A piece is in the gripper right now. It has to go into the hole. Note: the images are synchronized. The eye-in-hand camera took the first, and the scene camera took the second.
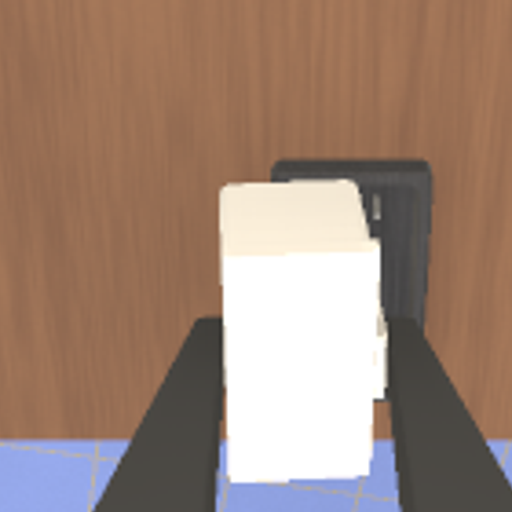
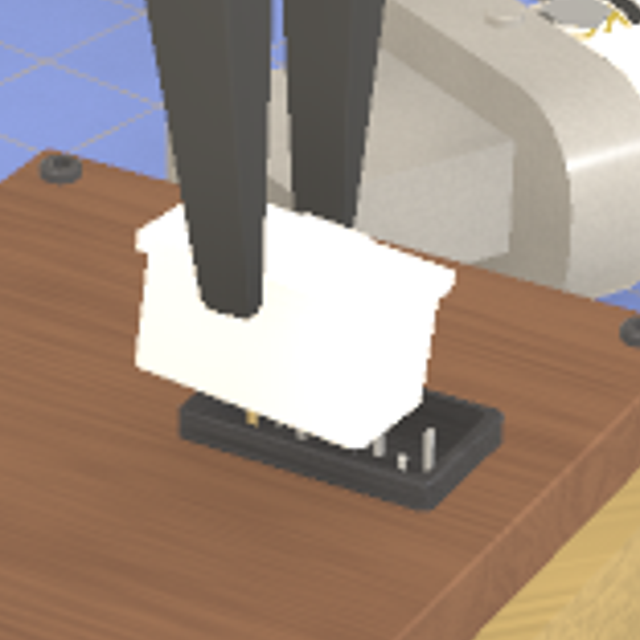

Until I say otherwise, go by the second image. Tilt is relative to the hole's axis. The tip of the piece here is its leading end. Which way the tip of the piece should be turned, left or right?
It should be turned to the right.
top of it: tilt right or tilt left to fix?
left
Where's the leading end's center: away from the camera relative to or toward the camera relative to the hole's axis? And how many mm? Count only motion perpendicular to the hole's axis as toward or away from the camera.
Toward, 4.3 mm
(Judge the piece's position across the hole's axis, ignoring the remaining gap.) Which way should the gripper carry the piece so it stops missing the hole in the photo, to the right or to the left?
It should carry it to the right.
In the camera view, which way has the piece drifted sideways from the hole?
To the left
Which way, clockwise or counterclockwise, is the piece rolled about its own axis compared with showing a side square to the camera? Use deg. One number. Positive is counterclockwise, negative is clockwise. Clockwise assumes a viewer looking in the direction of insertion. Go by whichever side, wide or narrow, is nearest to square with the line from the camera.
-26
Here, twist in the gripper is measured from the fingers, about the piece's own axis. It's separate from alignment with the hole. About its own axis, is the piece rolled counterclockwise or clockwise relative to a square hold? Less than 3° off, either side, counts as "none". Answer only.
none
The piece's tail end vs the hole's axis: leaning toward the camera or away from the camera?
Away
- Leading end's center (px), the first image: [288, 288]
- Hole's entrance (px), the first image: [349, 294]
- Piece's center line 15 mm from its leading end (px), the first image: [300, 372]
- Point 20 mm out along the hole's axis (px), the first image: [356, 391]
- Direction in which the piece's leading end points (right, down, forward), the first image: [-0.08, -0.61, 0.79]
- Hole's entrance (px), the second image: [340, 409]
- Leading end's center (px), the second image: [277, 384]
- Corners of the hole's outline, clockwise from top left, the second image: [192, 405], [262, 346], [489, 412], [422, 475]
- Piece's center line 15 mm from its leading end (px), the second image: [296, 253]
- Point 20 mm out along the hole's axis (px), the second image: [345, 239]
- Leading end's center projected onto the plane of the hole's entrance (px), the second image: [276, 429]
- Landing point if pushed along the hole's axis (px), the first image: [288, 265]
